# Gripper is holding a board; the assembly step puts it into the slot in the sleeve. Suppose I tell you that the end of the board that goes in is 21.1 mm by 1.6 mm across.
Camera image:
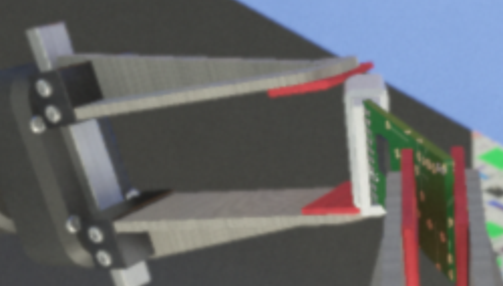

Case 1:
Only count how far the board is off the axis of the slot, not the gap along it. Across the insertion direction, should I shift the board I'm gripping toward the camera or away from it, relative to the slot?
I should shift it away from the camera.
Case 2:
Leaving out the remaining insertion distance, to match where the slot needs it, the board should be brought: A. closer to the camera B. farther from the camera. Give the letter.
B
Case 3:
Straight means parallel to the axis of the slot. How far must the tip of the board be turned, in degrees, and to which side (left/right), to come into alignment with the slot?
16 degrees, right
